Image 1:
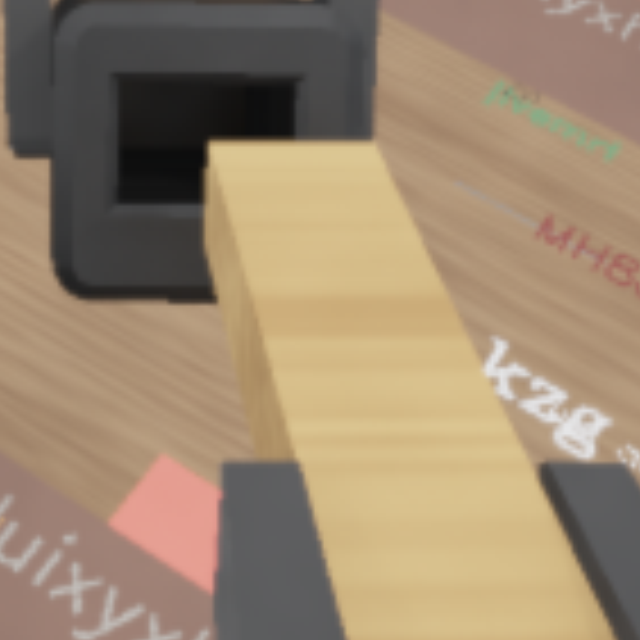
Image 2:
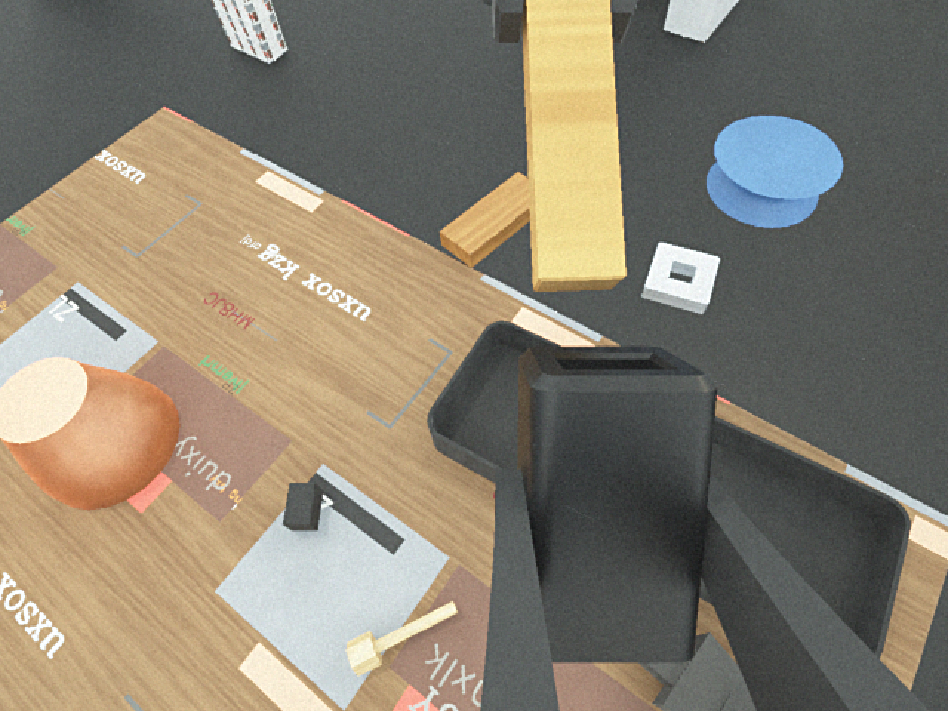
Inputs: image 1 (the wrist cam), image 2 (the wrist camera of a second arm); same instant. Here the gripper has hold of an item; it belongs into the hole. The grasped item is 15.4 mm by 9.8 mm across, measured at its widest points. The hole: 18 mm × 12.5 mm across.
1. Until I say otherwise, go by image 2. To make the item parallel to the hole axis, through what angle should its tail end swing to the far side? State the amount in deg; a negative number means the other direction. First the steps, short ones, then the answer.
If it were straight, the item would be seen about 86° from end-on
It's seen about 102° from end-on
Its tail end leans 102 - 86 = 16° to the far side, so its tip points to the near side
Answer: -16
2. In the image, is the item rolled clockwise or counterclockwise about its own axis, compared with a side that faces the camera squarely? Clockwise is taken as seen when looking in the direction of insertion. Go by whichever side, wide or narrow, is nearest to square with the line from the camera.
Counterclockwise
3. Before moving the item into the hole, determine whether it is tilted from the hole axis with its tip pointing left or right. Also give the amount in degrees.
5° right
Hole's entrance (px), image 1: (207, 145)
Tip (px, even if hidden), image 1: (287, 188)
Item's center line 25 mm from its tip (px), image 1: (335, 325)
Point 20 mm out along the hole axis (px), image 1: (228, 174)
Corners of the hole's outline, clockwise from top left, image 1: (119, 82), (298, 85), (294, 207), (116, 205)
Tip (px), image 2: (577, 285)
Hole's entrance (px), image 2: (610, 360)
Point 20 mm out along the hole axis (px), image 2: (616, 250)
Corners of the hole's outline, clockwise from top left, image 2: (557, 353), (649, 353), (670, 367), (567, 367)
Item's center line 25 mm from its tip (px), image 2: (571, 155)
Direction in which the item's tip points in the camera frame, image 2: [0.03, 0.99, -0.10]
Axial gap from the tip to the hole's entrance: 13.6 mm
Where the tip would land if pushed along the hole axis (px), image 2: (574, 358)
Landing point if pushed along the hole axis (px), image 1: (268, 168)
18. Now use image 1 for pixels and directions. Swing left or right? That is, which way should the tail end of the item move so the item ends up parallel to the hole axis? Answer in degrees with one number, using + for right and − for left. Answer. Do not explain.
-1
